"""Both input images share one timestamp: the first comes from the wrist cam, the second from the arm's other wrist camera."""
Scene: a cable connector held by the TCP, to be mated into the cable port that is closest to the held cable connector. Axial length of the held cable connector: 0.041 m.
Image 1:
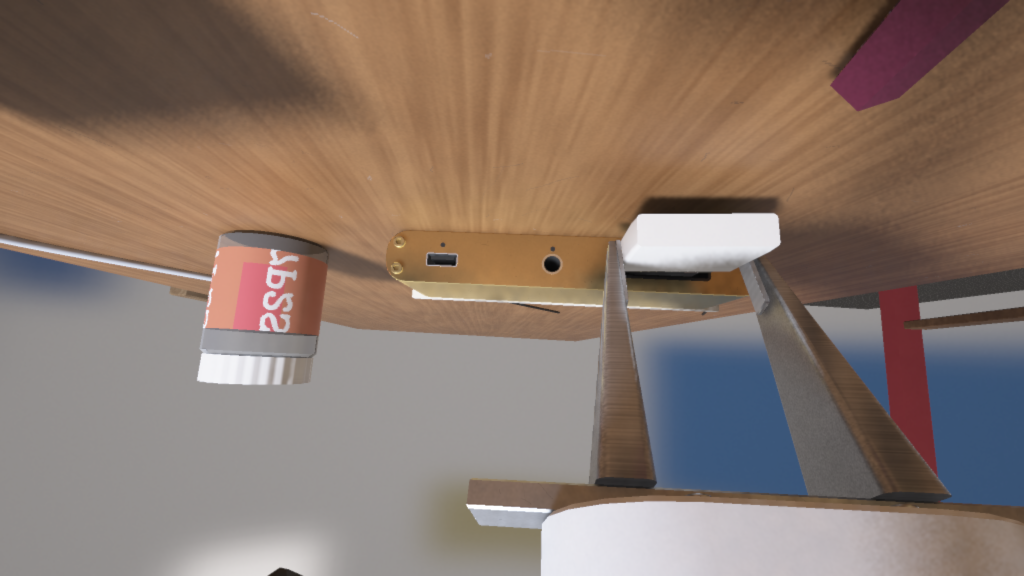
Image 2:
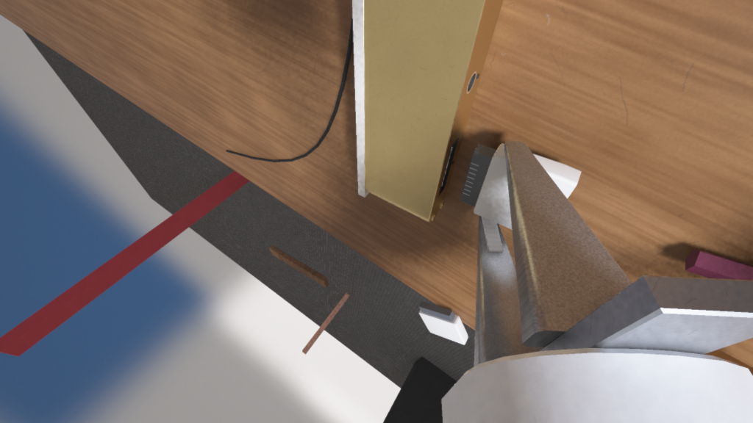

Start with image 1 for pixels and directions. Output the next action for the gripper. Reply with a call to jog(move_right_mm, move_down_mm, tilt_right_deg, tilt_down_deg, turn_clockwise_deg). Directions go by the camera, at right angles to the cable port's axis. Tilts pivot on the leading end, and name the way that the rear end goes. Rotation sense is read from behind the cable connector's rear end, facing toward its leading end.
jog(3.0, -0.4, 2, 0, 2)

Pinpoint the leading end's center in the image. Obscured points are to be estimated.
(666,263)

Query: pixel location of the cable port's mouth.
(665,268)

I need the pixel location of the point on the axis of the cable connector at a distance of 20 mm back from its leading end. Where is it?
(683,249)

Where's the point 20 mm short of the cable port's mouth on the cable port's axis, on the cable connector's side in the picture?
(683,256)

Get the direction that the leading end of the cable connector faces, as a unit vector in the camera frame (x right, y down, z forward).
[0.09, 0.17, 0.98]

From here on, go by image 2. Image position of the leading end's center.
(468,174)

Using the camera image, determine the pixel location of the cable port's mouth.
(447,169)

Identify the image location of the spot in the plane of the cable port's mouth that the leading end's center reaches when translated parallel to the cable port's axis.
(448,165)

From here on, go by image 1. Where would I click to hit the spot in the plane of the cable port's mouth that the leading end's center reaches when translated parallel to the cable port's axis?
(658,269)

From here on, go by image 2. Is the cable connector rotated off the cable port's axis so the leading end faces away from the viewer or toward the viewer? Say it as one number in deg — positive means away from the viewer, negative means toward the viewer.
1

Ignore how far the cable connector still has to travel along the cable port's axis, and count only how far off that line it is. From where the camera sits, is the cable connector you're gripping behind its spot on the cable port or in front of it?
In front

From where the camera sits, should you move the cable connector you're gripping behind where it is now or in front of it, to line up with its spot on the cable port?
Behind
